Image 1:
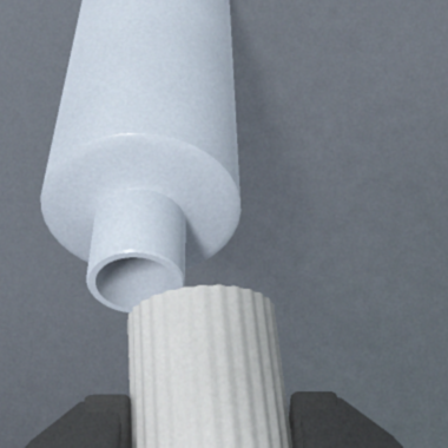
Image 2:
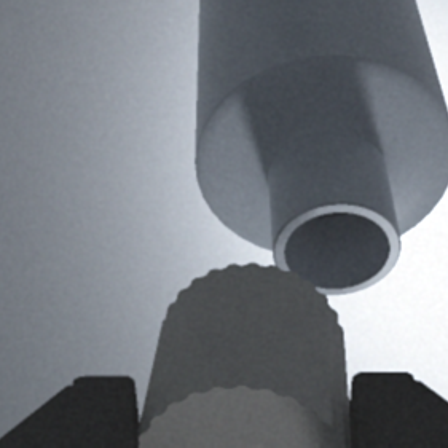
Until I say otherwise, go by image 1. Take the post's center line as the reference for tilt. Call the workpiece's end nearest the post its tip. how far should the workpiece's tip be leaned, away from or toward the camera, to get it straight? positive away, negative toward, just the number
+15°
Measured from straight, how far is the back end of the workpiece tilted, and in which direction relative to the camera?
15°, away from the camera
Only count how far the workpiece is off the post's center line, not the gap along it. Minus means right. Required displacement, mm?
11.5 mm
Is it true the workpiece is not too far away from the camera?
Yes
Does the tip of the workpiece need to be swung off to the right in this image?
Yes.
